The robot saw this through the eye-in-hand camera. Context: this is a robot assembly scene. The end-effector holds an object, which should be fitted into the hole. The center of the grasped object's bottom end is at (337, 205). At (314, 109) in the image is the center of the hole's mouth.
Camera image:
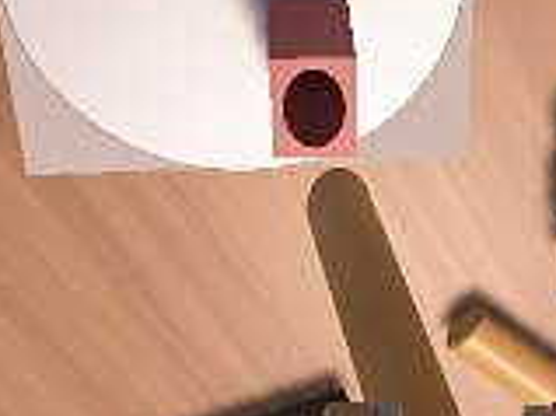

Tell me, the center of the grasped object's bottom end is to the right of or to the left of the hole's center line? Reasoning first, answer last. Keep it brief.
Tip at (337, 205), hole at (314, 109)
Gap along the axis ≈ 27.8 mm
Pushed straight in, it lands at (327, 101)
Its miss has a component of 14.2 px right
Scale that way ≈ 7.35 px/mm
Offset = 14.2 / 7.35 = 1.9 mm
Final answer: right
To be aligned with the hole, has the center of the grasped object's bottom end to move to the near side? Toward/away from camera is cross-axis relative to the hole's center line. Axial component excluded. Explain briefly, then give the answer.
Tip at (337, 205), hole at (314, 109)
Gap along the axis ≈ 27.8 mm
Pushed straight in, it lands at (327, 101)
Its miss has a component of 6.4 px to the near side
Scale that way ≈ 6.63 px/mm
Offset = 6.4 / 6.63 = 1.0 mm
Final answer: no
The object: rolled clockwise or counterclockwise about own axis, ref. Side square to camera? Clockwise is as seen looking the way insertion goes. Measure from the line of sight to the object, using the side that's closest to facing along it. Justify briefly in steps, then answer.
Across its tip, its midline runs from (311, 208) to (364, 202)
Square to the camera, that would run from (312, 214) to (363, 196)
So it's rolled about 14° clockwise
Final answer: clockwise
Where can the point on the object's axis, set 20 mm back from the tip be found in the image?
(372, 301)
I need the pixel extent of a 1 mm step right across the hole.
7.3
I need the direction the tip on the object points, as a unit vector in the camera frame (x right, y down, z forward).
[-0.25, -0.51, 0.82]
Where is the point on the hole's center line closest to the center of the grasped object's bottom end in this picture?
(322, 213)
